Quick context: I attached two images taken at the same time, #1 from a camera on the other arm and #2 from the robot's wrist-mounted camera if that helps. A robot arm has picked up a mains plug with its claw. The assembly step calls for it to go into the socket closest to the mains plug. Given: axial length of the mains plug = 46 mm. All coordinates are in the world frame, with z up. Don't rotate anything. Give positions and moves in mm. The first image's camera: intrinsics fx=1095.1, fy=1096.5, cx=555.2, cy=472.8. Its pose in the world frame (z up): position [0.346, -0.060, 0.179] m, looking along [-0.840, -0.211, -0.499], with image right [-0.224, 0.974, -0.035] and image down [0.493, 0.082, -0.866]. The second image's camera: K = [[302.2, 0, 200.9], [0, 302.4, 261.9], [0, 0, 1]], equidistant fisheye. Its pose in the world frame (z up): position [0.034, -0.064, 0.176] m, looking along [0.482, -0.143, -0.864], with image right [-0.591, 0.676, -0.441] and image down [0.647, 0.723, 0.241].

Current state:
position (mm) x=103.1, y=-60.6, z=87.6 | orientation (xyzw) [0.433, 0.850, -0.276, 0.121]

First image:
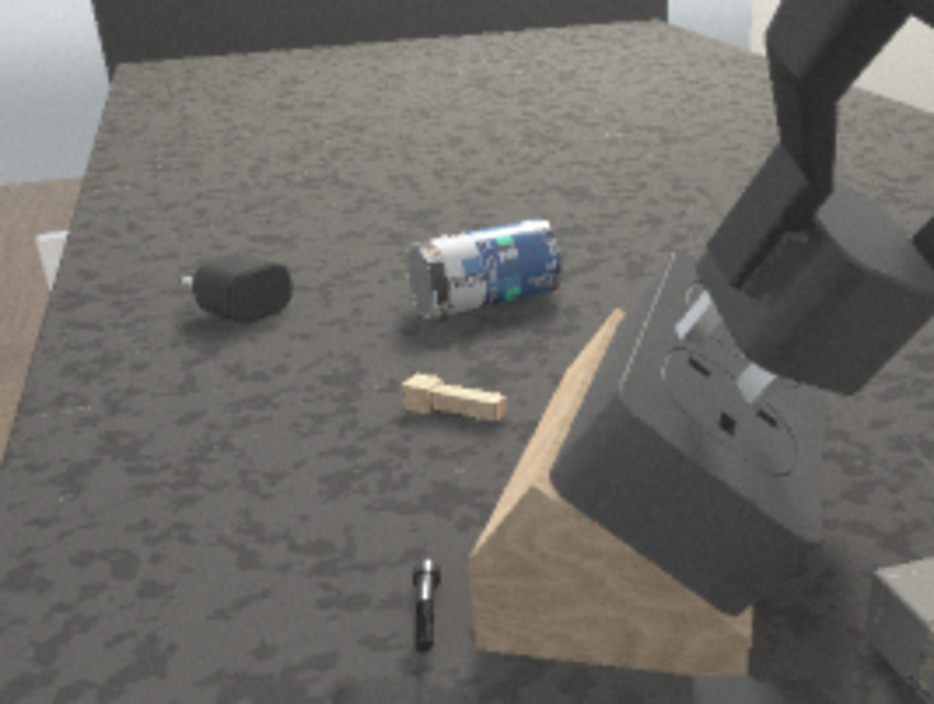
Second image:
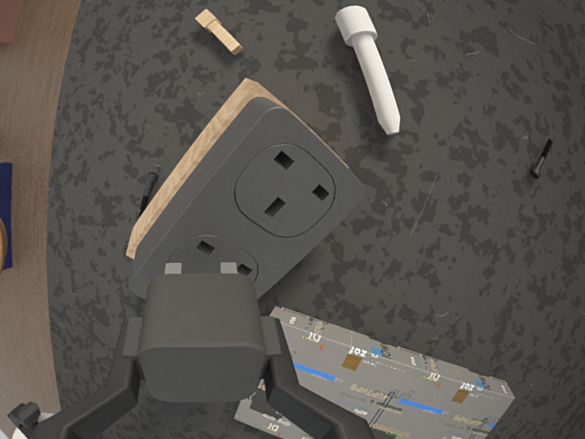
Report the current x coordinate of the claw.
103.1 mm
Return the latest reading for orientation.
[0.433, 0.850, -0.276, 0.121]
